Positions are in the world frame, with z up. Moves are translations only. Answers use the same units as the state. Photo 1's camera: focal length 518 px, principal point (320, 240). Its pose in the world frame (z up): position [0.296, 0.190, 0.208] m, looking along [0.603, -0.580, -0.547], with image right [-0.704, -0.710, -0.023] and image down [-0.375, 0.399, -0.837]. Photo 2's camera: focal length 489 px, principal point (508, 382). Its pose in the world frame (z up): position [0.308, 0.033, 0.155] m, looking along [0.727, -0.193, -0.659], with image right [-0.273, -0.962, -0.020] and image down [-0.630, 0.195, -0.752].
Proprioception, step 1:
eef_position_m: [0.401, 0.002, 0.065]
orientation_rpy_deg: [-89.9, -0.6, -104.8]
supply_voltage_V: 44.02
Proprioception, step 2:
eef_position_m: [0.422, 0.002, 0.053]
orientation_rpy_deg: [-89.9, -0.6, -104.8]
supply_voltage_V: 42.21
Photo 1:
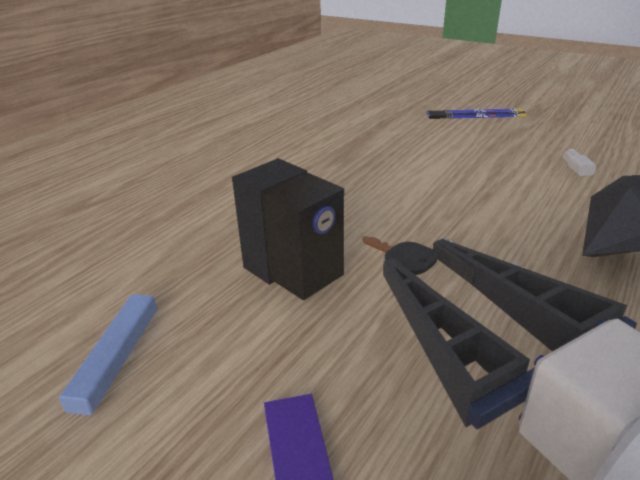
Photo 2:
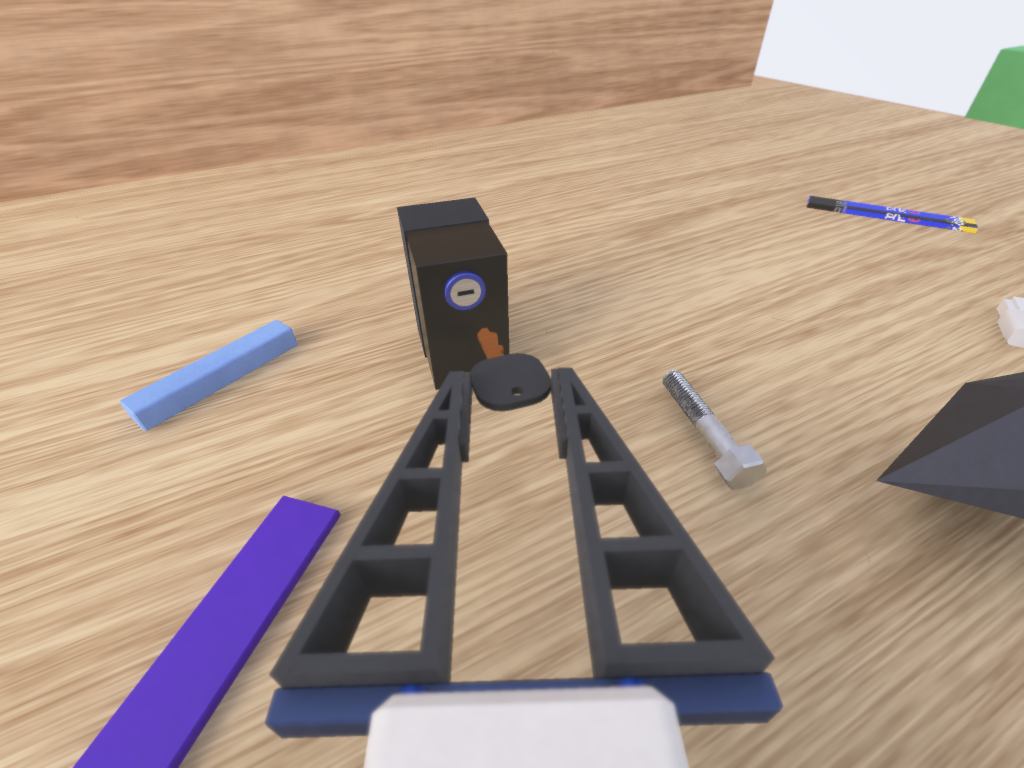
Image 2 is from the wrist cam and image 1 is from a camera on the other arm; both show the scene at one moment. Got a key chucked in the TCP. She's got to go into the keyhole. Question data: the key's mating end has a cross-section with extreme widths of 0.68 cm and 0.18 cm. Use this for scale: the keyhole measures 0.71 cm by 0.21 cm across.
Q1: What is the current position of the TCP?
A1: [0.422, 0.002, 0.053]
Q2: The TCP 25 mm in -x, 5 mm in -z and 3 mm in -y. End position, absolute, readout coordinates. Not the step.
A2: [0.397, -0.001, 0.048]
